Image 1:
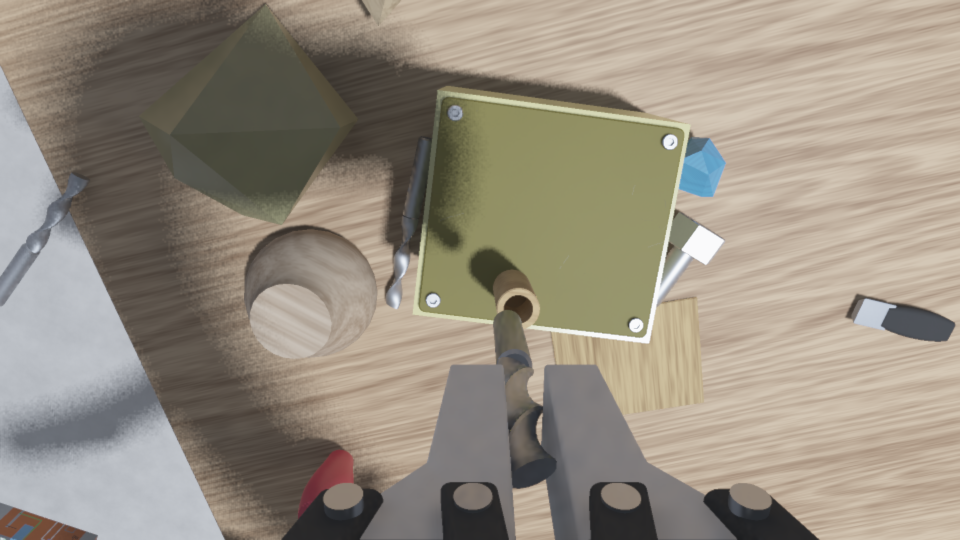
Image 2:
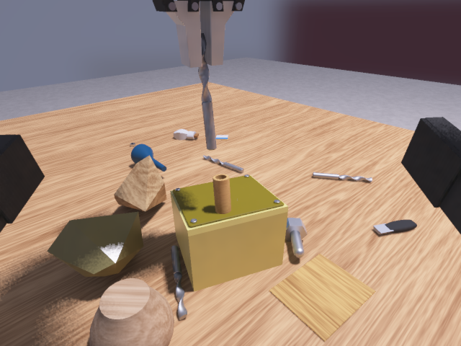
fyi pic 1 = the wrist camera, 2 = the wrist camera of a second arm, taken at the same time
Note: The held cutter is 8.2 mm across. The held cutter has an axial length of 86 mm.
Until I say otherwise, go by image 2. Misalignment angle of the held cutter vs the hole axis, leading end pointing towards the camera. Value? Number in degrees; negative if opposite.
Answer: 1

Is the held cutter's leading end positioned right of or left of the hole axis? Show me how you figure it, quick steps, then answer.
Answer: Leading end at [211, 149], hole at [220, 177]
Gap along the axis ≈ 25.3 mm
Pushed straight in, it lands at [214, 177]
Its miss has a component of 6.8 px left
Scale that way ≈ 1.17 px/mm
Offset = 6.8 / 1.17 = 5.8 mm
=> Left

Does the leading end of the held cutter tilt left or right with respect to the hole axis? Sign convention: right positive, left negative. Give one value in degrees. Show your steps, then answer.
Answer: Leading end at [211, 149]
50 mm back along its center line: [205, 86]
If it were straight, that would be at [206, 85]
The difference has a component of 1.4 px left
At about 1.32 px/mm, that's 1.4 / 1.32 = 1.1 mm
Its back end leans asin(1.1 / 50) = 1° that way, so its leading end points right
=> 1
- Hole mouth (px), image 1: [518, 309]
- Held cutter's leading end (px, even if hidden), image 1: [507, 323]
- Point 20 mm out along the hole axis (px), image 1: [523, 326]
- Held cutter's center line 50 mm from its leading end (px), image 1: [517, 385]
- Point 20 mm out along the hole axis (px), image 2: [219, 154]
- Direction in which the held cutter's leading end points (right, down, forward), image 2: [0.08, 0.93, 0.37]
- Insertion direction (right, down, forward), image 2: [0.06, 0.92, 0.38]
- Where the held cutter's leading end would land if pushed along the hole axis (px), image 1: [502, 301]

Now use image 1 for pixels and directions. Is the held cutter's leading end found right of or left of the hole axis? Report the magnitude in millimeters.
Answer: Left, 5.2 mm

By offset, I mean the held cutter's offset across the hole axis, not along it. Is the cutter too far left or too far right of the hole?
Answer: left

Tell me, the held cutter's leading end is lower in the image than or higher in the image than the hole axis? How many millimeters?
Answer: Higher, 2.6 mm

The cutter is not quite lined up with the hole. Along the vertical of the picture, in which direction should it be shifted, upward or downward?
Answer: Downward

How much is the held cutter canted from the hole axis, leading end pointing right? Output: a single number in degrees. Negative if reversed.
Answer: 1

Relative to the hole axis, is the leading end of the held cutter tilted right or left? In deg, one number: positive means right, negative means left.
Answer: 1
